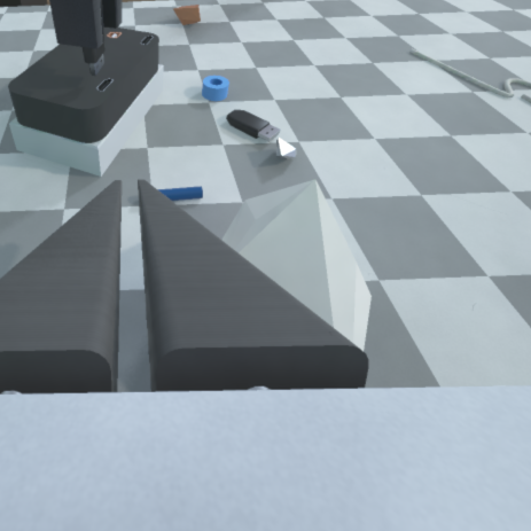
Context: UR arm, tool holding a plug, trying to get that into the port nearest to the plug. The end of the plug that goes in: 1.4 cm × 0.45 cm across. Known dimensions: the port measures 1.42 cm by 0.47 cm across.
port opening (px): (104, 84)
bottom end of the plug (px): (96, 69)
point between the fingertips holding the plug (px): (91, 32)
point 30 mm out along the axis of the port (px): (100, 38)
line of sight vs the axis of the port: 59°
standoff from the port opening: 9.7 mm
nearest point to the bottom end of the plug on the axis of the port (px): (103, 70)
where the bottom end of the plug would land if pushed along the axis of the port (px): (98, 83)

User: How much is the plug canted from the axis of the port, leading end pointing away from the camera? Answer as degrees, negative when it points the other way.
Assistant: +5
